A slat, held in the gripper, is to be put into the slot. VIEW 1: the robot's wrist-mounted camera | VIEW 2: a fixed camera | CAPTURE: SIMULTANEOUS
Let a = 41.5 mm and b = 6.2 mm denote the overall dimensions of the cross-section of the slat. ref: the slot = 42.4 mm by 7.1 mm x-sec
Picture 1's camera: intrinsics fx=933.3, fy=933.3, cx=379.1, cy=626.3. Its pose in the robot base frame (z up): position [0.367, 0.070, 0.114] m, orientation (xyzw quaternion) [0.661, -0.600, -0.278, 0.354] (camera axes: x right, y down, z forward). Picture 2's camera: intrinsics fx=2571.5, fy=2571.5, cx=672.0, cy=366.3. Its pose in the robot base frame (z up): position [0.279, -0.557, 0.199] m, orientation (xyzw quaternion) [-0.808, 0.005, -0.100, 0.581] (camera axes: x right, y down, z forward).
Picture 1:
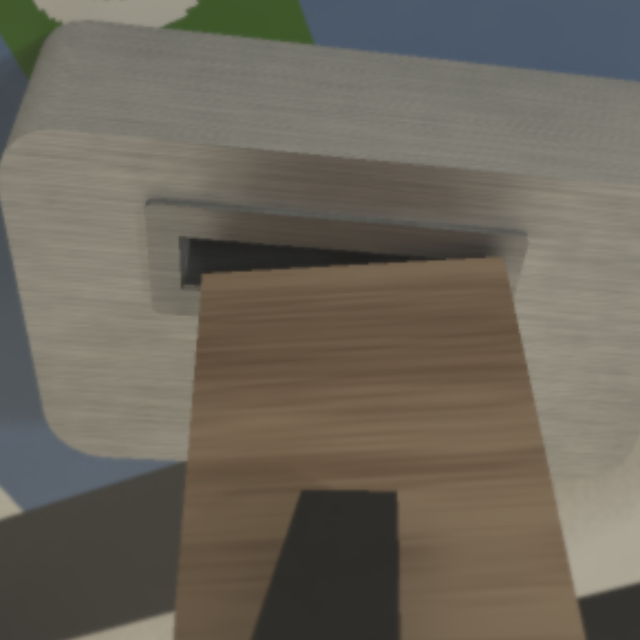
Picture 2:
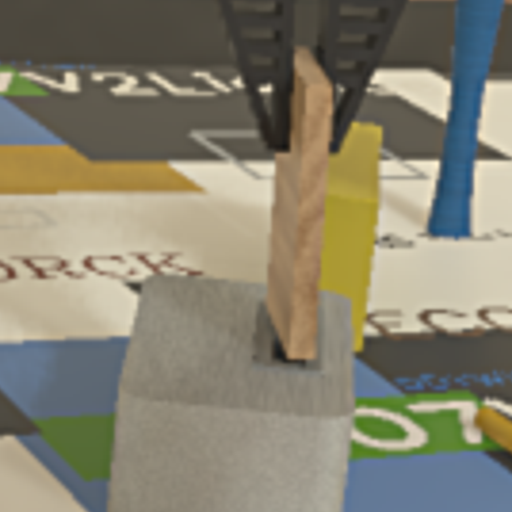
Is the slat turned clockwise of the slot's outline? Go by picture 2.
No.
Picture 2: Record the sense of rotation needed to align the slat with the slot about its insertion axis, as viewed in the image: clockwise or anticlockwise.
clockwise
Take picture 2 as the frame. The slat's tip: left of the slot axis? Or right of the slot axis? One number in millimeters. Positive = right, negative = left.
0.0
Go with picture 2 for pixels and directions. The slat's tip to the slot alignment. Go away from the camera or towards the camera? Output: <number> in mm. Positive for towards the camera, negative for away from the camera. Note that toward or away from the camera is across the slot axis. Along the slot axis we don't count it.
-2.4
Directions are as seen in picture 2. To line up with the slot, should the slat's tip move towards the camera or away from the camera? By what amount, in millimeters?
Away, 2.4 mm
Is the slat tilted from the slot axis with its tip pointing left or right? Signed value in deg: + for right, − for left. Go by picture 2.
+3
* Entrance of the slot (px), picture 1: [337, 275]
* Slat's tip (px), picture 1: [354, 283]
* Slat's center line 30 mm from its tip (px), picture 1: [364, 437]
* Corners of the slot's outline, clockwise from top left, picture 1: [182, 239], [489, 265], [478, 308], [184, 286]
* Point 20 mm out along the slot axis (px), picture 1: [341, 366]
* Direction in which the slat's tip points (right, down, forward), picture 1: [-0.06, -0.83, 0.56]
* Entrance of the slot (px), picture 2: [289, 334]
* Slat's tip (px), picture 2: [289, 331]
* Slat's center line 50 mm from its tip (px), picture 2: [302, 136]
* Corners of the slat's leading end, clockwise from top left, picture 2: [265, 305], [290, 305], [314, 359], [288, 359]
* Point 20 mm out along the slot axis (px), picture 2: [298, 258]
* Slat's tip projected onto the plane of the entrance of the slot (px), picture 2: [288, 337]
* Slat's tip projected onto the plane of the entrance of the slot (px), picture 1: [353, 277]
